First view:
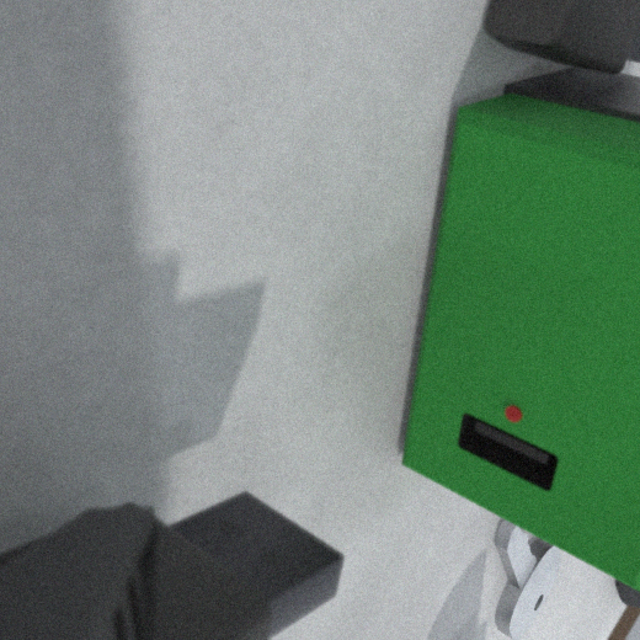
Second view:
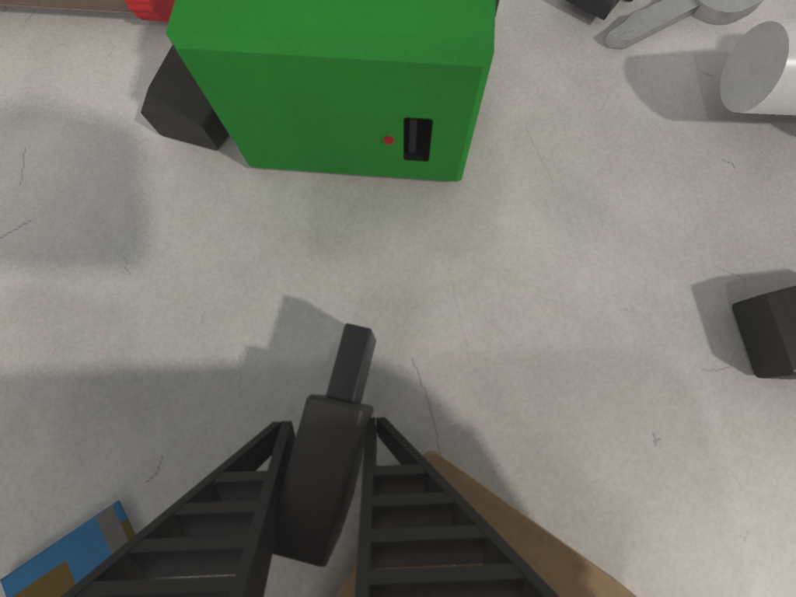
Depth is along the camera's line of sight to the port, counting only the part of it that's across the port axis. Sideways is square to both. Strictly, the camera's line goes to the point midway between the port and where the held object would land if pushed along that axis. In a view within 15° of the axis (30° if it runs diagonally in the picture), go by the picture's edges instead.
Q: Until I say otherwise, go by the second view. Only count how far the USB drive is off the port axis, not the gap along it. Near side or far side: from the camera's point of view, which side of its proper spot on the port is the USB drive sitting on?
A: Far side

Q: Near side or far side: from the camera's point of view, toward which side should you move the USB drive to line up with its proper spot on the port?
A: Near side

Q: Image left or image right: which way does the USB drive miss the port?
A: Image left

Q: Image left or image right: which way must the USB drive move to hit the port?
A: Image right

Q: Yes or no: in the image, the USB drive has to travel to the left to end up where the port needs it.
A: No

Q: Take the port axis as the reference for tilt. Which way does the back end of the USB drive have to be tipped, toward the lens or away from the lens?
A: Toward the lens

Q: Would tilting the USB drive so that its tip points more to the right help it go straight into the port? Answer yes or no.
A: no
